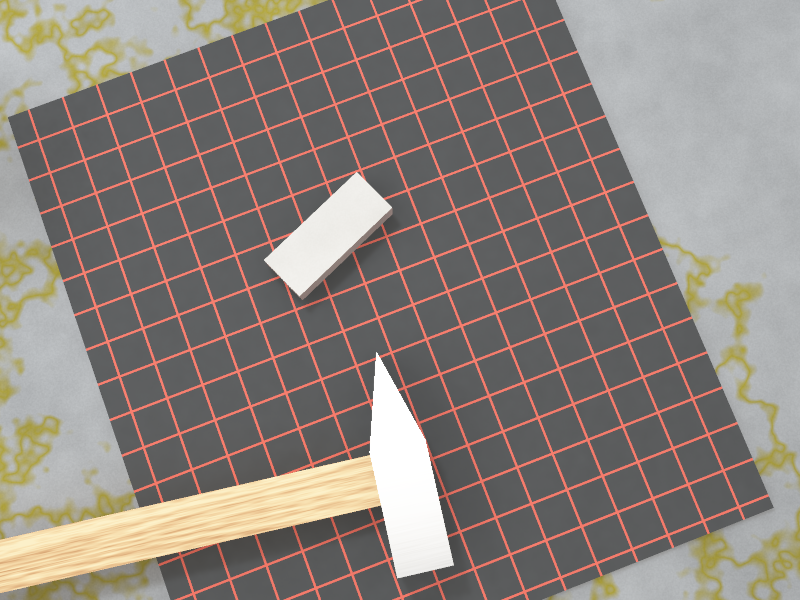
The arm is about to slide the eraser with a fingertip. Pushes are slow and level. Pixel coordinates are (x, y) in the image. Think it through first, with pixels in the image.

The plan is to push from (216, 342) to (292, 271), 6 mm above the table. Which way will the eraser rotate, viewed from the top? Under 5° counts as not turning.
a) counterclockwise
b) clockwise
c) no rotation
Center of mass: (329, 236)
The line of the push goes through the center of mass.
That leaves almost no lever to turn it.
Answer: c
